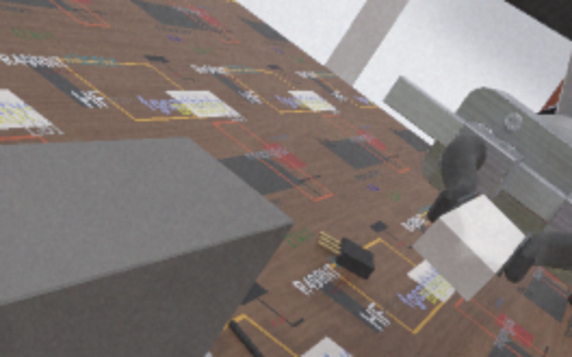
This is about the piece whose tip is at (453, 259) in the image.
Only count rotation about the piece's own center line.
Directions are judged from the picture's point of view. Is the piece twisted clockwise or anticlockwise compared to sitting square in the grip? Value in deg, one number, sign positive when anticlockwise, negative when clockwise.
-8
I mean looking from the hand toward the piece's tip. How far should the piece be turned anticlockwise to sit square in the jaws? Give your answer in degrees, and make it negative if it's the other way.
-8
